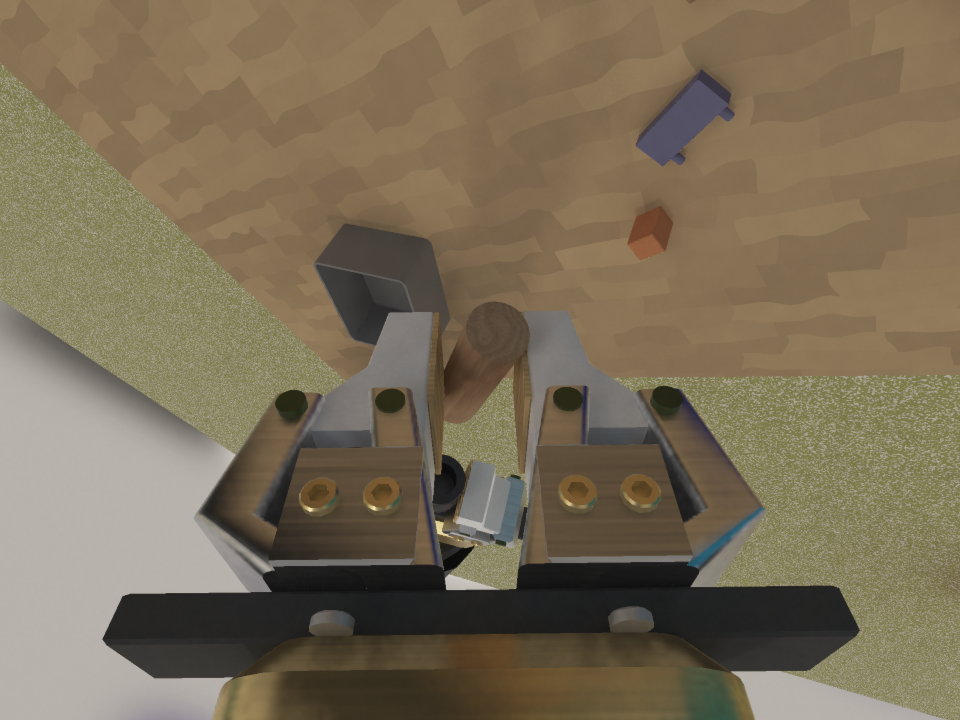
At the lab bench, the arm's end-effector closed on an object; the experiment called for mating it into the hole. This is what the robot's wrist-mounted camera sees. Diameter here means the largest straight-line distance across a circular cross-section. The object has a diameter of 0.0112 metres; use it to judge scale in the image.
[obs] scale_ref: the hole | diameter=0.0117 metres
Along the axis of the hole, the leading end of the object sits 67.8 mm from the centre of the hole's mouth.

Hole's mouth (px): [440, 479]
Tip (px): [455, 401]
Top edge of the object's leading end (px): [456, 379]
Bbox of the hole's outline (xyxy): [423, 462, 456, 495]
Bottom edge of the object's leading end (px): [455, 423]
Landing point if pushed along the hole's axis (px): [444, 458]

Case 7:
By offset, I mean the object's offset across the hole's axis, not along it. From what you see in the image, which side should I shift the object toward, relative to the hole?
The left

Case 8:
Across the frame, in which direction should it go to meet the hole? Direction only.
left

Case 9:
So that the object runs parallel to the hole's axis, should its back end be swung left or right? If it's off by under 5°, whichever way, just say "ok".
Left

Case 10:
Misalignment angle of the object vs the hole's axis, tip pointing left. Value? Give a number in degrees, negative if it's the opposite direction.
7

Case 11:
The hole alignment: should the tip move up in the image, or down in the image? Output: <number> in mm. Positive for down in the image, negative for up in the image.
7.4

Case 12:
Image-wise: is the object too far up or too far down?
Too far up
